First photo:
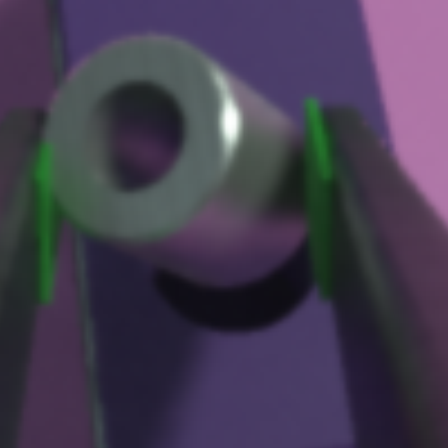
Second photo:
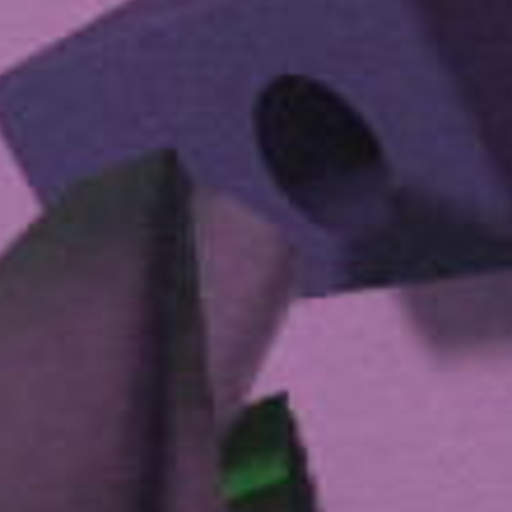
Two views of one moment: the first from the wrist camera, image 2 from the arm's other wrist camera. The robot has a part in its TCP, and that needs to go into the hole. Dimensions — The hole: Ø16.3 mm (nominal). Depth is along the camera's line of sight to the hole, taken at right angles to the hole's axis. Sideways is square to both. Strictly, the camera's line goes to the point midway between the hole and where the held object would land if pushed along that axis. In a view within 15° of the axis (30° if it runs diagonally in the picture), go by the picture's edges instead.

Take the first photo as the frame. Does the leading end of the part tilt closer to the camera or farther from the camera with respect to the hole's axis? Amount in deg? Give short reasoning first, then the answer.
Leading end at (227, 190)
10 mm back along its center line: (180, 163)
If it were straight, that would be at (230, 143)
The difference has a component of 19.0 px closer to the camera
At about 11.9 px/mm, that's 19.0 / 11.9 = 1.6 mm
Its back end leans asin(1.6 / 10) = 9° that way, so its leading end points farther from the camera
Final answer: 9° farther

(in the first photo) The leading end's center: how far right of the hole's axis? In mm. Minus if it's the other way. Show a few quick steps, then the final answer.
Leading end at (227, 190), hole at (234, 245)
Gap along the axis ≈ 13.9 mm
Pushed straight in, it lands at (224, 246)
Its miss has a component of 9.5 px left
Scale that way ≈ 10.96 px/mm
Offset = 9.5 / 10.96 = 0.9 mm
Final answer: -0.9

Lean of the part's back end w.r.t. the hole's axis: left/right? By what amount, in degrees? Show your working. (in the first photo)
Leading end at (227, 190)
10 mm back along its center line: (180, 163)
If it were straight, that would be at (230, 143)
The difference has a component of 48.1 px left
At about 12.71 px/mm, that's 48.1 / 12.71 = 3.8 mm
Its back end leans asin(3.8 / 10) = 22° that way, so its leading end points right
Final answer: 22° left
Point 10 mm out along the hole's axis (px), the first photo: (236, 205)
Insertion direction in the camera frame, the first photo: [0.00, 0.53, 0.85]
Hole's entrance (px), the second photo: (321, 157)
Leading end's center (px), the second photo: (216, 243)
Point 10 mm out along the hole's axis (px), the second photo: (243, 211)
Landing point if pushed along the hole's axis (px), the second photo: (325, 166)
